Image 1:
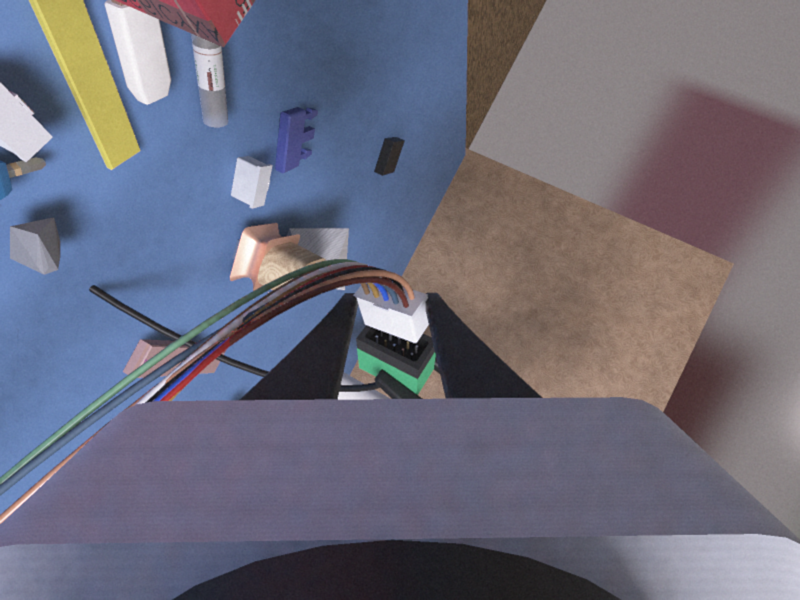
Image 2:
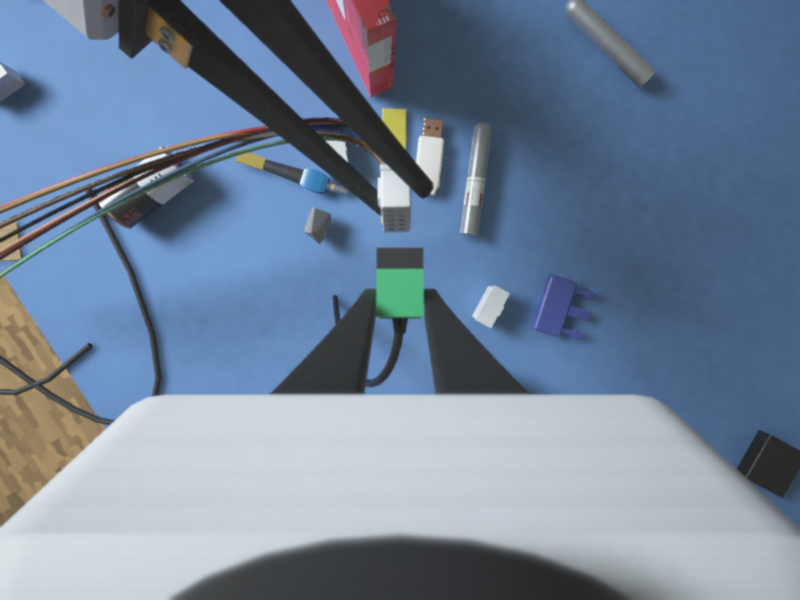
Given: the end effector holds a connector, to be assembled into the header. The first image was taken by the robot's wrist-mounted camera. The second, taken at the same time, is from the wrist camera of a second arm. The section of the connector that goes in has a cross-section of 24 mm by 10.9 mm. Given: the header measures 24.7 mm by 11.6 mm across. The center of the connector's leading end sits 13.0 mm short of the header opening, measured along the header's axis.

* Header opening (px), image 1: (396, 339)
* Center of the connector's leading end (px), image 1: (396, 323)
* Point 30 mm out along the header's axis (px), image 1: (397, 293)
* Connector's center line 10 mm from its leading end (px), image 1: (392, 306)
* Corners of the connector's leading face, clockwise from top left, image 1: (378, 305), (429, 323), (416, 343), (363, 324)
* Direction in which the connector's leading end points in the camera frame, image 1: [0.15, 0.68, 0.72]
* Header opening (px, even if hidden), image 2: (399, 254)
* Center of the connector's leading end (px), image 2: (396, 220)
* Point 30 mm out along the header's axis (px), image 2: (399, 177)
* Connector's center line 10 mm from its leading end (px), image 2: (396, 196)
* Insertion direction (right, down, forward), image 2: [0.00, 1.00, -0.07]
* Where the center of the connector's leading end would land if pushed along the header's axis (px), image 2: (396, 254)
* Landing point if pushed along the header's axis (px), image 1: (396, 342)
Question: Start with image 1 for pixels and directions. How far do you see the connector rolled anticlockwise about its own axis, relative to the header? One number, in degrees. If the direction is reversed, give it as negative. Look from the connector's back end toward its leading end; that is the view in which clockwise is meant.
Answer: -0.2
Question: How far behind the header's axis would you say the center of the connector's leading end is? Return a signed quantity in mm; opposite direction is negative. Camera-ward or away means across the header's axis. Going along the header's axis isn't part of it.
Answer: -1.4
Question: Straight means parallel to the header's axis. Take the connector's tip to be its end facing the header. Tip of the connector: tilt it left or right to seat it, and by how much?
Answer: Left by 9.5°
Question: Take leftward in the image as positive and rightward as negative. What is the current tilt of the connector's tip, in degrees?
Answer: -9.5°
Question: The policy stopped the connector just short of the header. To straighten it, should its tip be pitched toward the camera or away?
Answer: Its tip should be pitched away from the camera.
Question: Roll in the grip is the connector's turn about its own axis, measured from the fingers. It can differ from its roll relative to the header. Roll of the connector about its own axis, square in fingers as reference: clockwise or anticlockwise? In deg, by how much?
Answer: 31.5° clockwise
